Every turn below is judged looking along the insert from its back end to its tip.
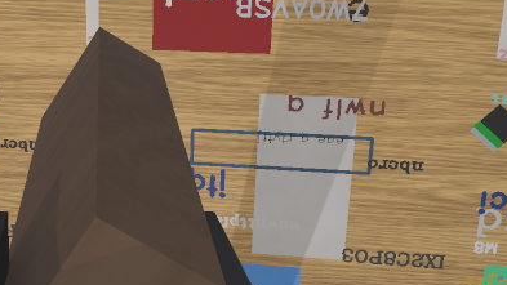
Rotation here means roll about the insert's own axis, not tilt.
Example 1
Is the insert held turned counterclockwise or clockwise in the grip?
Clockwise
